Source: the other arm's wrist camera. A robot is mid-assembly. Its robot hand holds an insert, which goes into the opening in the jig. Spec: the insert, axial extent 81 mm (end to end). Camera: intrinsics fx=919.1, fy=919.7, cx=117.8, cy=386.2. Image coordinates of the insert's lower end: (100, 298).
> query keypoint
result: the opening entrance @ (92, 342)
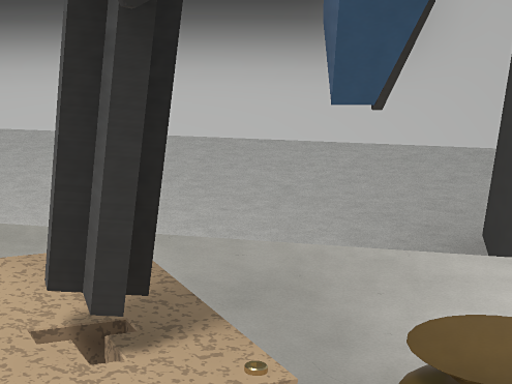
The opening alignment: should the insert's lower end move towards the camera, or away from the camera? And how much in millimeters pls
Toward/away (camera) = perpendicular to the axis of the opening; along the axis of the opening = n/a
0 mm

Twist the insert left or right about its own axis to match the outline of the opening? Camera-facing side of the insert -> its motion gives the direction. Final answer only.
right

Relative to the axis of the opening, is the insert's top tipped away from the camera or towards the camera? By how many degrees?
away, 1.5 degrees

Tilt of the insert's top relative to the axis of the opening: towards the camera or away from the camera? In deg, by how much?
away, 1.5 degrees

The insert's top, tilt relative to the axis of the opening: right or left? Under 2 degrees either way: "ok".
right

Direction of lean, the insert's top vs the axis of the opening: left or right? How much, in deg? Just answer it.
right, 6.1 degrees

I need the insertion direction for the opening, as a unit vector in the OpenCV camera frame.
[0.01, 0.91, 0.42]

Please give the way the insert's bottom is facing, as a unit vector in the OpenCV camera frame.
[-0.10, 0.91, 0.39]

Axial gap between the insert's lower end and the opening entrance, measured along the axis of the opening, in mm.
9 mm

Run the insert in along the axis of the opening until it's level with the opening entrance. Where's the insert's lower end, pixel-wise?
(100, 341)

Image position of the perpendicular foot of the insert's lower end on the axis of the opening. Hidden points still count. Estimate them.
(91, 299)

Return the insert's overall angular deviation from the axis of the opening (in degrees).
6.3 degrees
